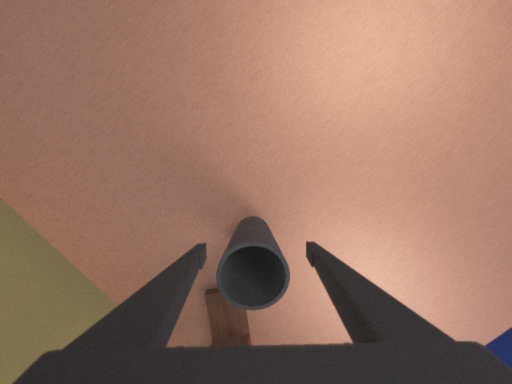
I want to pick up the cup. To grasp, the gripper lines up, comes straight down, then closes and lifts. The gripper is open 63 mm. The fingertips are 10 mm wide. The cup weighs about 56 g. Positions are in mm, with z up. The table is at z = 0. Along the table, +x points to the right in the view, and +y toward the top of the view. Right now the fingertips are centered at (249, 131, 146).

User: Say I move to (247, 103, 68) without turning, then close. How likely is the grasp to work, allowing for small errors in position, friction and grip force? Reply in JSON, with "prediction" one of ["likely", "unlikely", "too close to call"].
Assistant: {"prediction": "likely"}

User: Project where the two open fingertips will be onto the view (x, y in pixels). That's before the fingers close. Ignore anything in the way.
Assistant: (220, 244) and (285, 243)

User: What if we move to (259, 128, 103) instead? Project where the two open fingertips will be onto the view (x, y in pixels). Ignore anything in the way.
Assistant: (229, 232) and (307, 231)

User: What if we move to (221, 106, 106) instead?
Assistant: (182, 259) and (260, 258)

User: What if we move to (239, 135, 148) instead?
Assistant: (190, 245) and (291, 243)

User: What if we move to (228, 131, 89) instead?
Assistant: (194, 223) and (268, 222)
